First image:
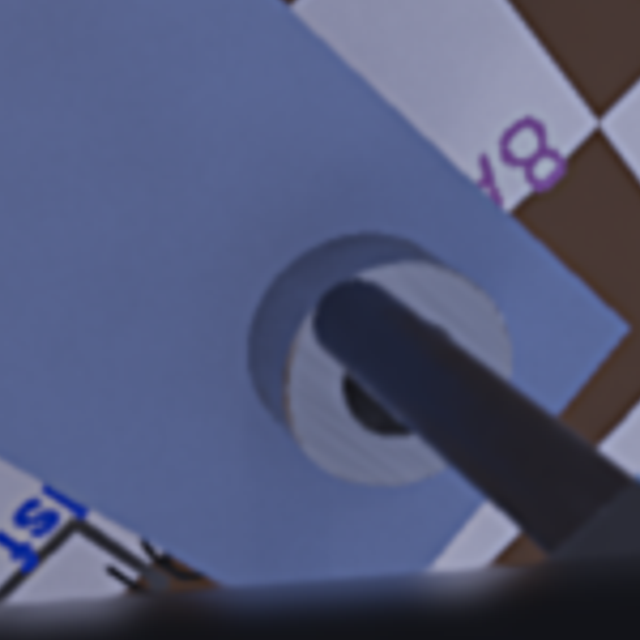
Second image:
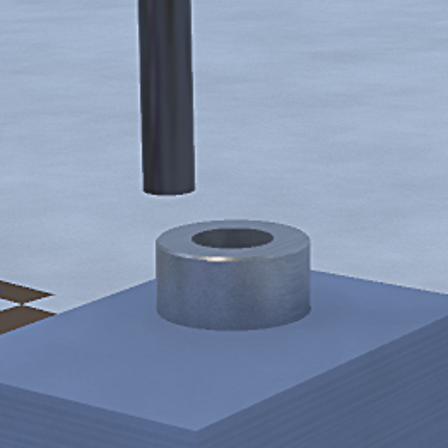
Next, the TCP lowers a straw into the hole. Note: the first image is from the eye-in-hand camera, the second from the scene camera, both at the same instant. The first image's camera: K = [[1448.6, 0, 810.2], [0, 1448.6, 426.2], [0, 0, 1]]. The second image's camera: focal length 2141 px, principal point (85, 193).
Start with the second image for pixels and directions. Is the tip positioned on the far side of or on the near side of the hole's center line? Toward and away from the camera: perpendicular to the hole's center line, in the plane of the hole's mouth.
Near side
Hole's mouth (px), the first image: (404, 378)
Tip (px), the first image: (355, 320)
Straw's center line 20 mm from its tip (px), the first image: (453, 401)
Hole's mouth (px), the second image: (232, 238)
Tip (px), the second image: (169, 189)
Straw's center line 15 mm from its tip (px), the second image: (166, 85)
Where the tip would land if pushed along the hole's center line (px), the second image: (170, 255)
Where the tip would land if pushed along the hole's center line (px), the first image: (316, 287)
